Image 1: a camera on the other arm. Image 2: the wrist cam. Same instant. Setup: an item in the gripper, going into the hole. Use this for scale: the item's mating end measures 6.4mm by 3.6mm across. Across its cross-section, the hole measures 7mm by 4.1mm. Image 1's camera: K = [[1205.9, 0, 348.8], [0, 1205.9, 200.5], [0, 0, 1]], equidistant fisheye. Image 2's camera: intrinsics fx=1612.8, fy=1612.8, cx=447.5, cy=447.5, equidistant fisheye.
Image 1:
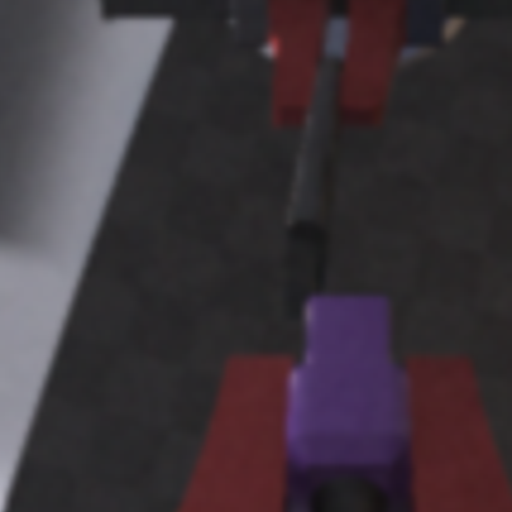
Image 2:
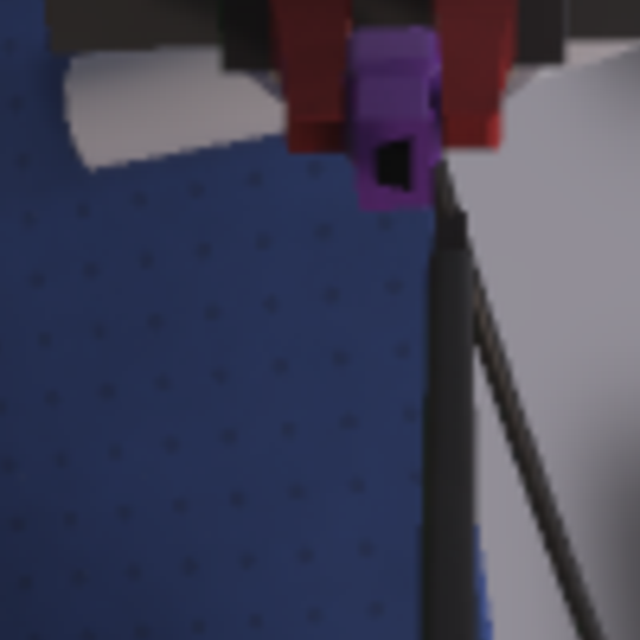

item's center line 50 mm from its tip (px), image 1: (323, 137)
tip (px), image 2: (450, 233)
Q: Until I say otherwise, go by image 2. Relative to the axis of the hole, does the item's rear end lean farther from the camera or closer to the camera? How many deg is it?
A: farther, 5 deg
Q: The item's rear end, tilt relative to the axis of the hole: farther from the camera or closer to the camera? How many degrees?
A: farther, 5 deg
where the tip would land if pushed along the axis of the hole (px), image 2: (446, 185)
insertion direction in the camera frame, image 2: [-0.03, -0.59, 0.81]
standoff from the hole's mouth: 11.3 mm
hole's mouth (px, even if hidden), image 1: (349, 339)
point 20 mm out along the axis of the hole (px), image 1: (349, 240)
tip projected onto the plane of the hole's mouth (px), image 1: (295, 359)
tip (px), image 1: (299, 299)
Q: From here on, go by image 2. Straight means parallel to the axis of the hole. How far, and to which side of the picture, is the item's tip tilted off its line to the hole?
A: 2° to the right
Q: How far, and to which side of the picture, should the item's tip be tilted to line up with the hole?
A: 2° to the left
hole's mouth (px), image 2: (393, 164)
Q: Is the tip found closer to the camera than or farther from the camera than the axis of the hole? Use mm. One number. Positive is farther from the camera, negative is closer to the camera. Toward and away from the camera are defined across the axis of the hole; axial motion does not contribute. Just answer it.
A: +2.8
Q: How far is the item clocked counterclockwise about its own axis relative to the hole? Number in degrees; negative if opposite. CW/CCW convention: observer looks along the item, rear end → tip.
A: -1
